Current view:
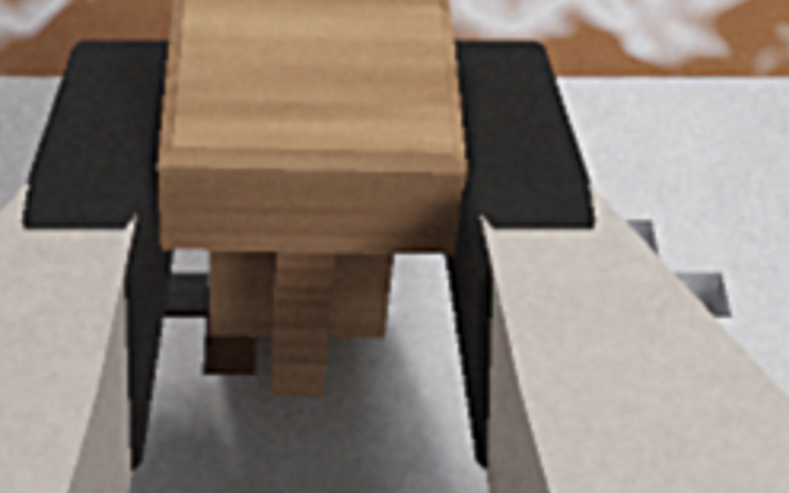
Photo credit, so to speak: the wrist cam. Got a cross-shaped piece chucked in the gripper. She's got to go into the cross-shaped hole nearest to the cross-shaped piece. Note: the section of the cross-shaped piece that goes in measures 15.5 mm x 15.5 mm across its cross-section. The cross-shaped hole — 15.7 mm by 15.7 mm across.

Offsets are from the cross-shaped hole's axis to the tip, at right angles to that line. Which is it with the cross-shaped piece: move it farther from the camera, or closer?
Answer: Move it farther from the camera, 3 mm.
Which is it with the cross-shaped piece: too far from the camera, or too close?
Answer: Too close to the camera, 3 mm.
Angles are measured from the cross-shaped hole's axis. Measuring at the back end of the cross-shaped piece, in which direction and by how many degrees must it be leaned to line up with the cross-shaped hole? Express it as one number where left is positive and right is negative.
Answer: +2°
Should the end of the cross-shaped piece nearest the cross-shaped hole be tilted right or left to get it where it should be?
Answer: right
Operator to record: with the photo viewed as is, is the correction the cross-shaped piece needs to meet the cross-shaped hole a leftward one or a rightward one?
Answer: Leftward
